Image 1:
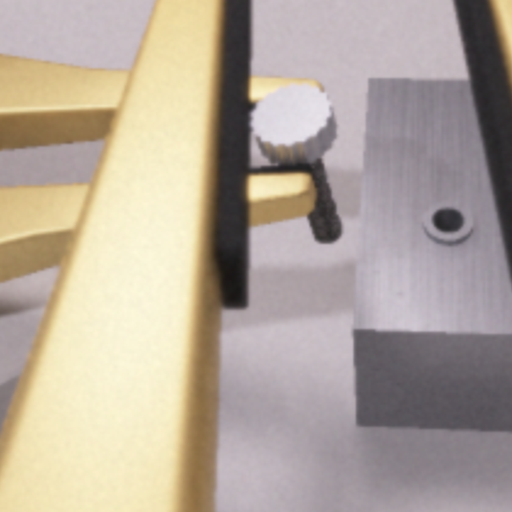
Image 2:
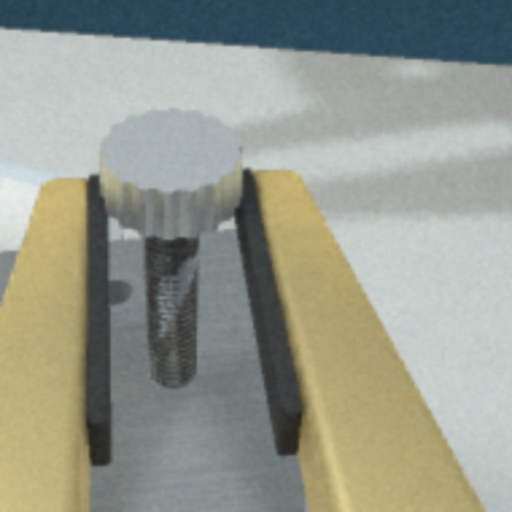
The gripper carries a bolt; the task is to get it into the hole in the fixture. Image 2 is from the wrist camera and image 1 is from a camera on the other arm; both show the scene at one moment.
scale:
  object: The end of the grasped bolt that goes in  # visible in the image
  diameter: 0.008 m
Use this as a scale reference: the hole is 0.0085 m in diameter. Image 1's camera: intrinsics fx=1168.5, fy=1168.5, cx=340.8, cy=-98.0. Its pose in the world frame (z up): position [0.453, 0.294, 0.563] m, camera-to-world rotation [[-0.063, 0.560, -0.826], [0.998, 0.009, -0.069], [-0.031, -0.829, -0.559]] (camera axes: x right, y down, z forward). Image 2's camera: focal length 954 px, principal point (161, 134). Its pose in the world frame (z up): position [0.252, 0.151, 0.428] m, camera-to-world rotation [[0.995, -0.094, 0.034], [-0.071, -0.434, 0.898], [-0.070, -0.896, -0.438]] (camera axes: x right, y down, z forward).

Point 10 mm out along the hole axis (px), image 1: (449, 193)
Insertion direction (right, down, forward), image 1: [0.03, 0.83, 0.56]
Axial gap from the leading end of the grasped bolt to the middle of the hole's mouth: 5.2 mm
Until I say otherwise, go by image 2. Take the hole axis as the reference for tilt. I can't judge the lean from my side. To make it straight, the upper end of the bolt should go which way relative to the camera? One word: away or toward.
away
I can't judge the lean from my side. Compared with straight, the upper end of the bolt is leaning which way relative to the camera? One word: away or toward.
toward
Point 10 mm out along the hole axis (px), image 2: (106, 247)
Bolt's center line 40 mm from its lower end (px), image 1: (294, 124)
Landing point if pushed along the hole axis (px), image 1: (329, 245)
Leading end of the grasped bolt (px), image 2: (172, 371)
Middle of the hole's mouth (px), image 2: (111, 292)
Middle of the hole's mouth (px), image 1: (448, 220)
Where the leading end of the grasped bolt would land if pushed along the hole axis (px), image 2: (174, 396)
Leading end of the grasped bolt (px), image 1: (328, 232)
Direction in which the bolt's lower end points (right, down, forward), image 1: [0.19, 0.79, 0.58]
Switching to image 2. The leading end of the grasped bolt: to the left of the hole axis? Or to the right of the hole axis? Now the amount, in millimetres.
Right, 9.1 mm
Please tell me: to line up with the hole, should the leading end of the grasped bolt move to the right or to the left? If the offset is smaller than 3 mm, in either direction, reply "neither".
Left
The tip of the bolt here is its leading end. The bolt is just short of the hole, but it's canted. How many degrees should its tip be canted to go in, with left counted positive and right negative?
-3°
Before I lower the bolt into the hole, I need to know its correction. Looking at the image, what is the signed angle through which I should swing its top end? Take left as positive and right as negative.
3°
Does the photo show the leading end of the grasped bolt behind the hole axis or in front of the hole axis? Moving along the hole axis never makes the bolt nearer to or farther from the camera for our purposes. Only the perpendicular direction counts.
In front
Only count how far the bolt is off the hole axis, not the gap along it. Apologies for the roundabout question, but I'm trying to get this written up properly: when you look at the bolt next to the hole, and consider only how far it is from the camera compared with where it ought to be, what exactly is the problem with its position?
It's too close to the camera
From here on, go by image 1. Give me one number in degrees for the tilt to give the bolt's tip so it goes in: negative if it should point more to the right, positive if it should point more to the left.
+9°
